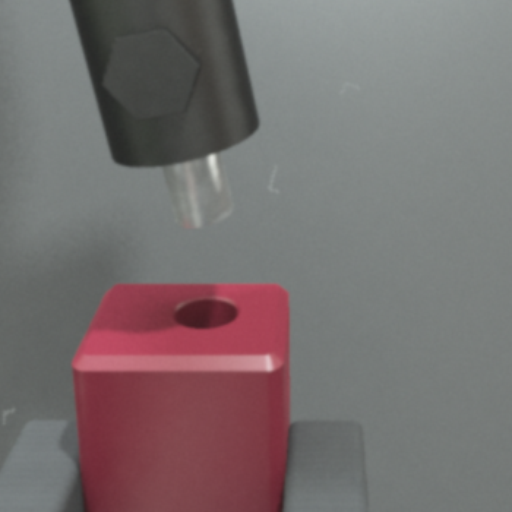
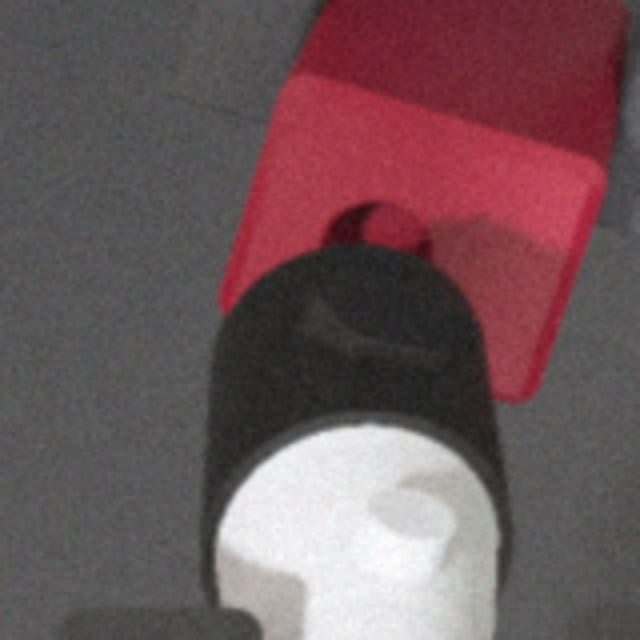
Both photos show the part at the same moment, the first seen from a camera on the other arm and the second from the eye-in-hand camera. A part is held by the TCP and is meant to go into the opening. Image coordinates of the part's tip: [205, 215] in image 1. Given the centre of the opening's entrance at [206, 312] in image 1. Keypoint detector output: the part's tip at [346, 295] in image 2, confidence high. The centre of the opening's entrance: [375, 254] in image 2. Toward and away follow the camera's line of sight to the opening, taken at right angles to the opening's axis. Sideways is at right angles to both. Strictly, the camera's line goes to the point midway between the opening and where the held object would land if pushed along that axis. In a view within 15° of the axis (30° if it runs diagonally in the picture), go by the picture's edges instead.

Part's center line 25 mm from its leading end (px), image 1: [158, 23]
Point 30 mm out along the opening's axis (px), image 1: [198, 96]
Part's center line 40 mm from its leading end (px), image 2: [362, 628]
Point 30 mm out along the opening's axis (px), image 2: [306, 447]
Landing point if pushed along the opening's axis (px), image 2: [379, 206]
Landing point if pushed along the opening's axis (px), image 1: [209, 326]

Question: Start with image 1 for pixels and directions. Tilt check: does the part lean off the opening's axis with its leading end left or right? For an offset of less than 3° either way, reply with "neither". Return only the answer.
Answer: Right

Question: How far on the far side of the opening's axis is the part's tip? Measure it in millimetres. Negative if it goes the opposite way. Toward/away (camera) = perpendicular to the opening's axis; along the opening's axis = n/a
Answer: -4

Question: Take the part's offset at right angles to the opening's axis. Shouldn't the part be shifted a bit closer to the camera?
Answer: No
